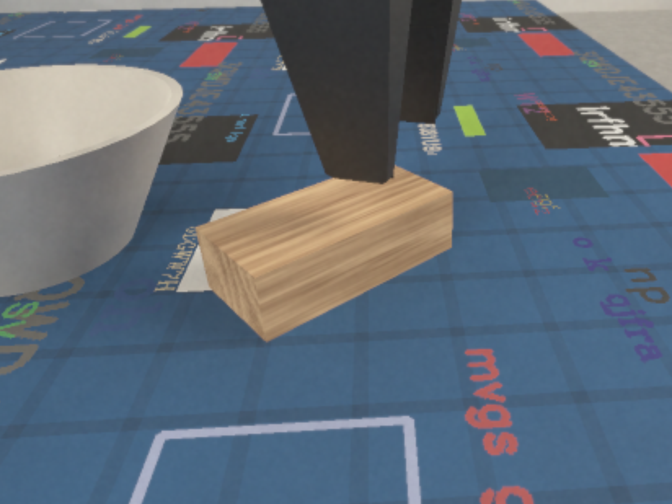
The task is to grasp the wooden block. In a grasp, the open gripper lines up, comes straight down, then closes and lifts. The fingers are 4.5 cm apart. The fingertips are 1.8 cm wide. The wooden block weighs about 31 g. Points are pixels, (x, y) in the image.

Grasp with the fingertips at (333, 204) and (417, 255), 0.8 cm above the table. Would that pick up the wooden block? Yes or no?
Yes
